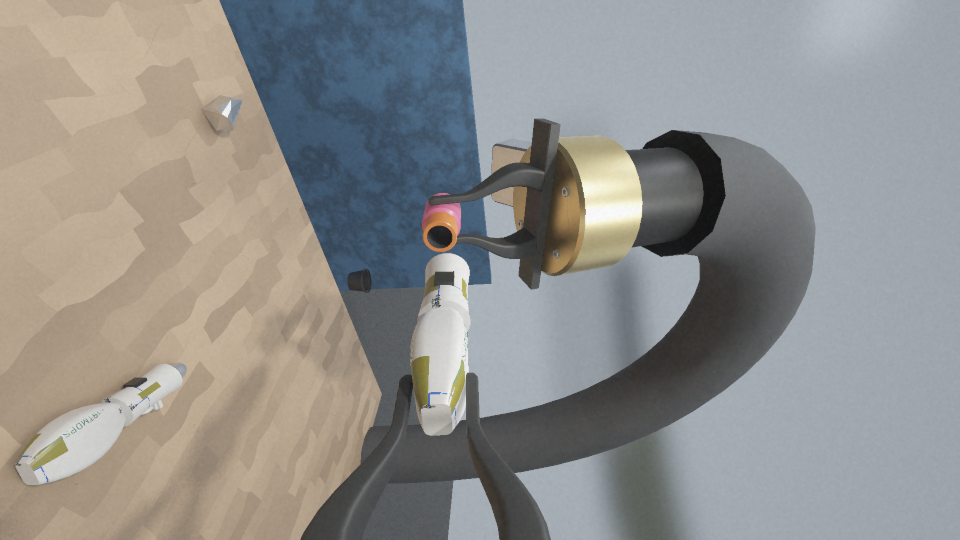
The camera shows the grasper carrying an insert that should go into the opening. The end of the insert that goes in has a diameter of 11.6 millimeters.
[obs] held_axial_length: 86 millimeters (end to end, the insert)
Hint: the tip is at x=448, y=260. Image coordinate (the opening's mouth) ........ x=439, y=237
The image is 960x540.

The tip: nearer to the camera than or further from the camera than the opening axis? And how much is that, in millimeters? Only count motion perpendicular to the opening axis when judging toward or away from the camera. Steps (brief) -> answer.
Tip at x=448, y=260, opening at x=439, y=237
Gap along the axis ≈ 8.3 mm
Pushed straight in, it lands at x=448, y=252
Its miss has a component of 14.0 px further from the camera
Scale that way ≈ 1.91 px/mm
Offset = 14.0 / 1.91 = 7.3 mm
Answer: 7.3 mm further
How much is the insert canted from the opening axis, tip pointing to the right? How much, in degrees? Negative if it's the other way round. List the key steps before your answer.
Tip at x=448, y=260
50 mm back along its center line: x=443, y=332
If it were straight, that would be at x=443, y=332
The difference has a component of 0.0 px to the left
At about 2.91 px/mm, that's 0.0 / 2.91 = 0.0 mm
Its tail end leans asin(0.0 / 50) = 0° that way
Answer: 0
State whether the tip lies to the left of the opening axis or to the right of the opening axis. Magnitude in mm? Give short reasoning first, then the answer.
Tip at x=448, y=260, opening at x=439, y=237
Gap along the axis ≈ 8.3 mm
Pushed straight in, it lands at x=448, y=252
Its miss has a component of 10.5 px to the right
Scale that way ≈ 2.16 px/mm
Offset = 10.5 / 2.16 = 4.9 mm
Answer: 4.9 mm right
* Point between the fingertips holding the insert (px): x=439, y=377
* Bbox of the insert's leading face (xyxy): [439, 252, 457, 268]
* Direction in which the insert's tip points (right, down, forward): [-0.03, -0.51, 0.86]
